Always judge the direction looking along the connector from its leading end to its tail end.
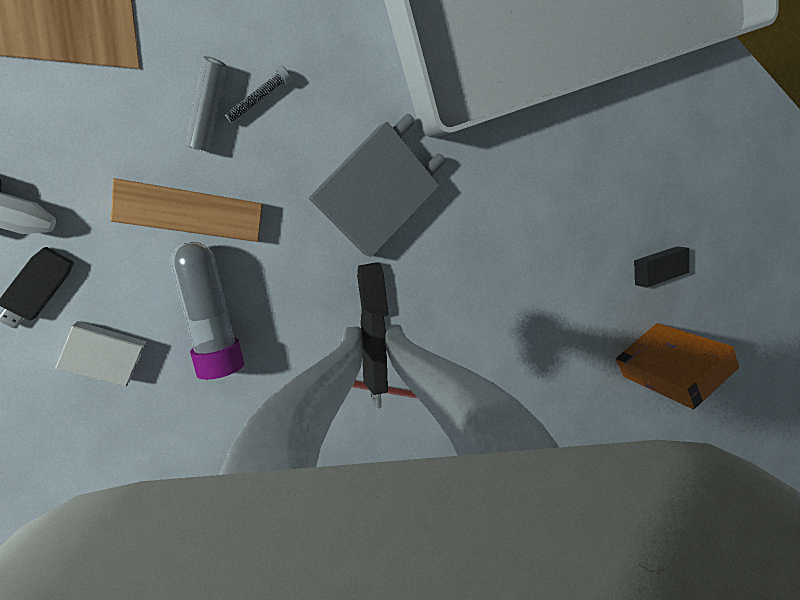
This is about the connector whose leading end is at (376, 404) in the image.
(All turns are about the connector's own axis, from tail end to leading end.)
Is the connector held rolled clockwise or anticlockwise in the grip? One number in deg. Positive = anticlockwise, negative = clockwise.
-14
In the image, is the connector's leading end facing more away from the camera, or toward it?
Away
